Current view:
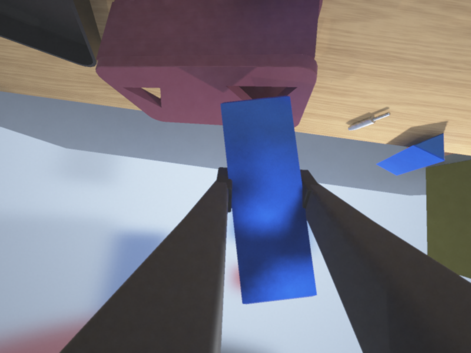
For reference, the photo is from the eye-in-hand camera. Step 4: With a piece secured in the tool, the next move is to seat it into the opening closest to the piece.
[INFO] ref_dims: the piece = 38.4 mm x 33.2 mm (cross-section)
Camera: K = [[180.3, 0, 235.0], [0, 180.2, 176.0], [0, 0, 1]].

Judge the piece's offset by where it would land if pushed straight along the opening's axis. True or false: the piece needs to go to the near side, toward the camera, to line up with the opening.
False
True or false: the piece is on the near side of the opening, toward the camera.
True
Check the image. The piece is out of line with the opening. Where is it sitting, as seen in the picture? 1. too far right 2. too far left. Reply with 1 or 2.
2
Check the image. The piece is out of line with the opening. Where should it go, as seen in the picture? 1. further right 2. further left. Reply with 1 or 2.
1
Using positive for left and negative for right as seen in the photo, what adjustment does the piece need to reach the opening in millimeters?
-4 mm
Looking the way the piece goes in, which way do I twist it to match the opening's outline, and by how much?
Counterclockwise, 10°
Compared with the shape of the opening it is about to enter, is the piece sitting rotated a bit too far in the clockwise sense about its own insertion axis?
Yes
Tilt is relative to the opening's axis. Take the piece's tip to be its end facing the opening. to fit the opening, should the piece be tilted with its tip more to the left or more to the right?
right
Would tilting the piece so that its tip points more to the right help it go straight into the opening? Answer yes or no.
yes
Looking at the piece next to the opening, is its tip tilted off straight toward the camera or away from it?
Its tip is tilted off toward the camera.
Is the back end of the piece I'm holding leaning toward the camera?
No.
